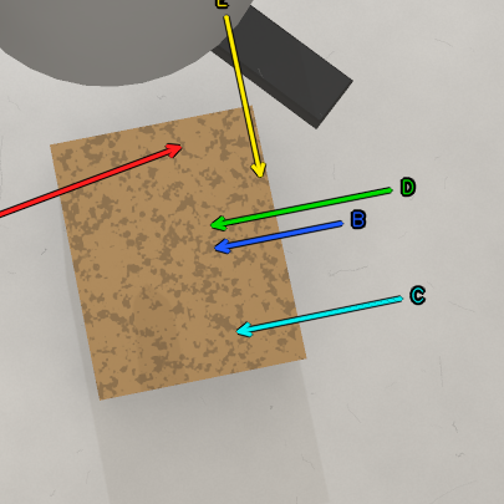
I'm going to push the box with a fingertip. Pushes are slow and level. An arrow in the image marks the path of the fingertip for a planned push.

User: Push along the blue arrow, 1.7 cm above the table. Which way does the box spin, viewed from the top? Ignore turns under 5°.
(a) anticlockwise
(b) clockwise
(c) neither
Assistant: c
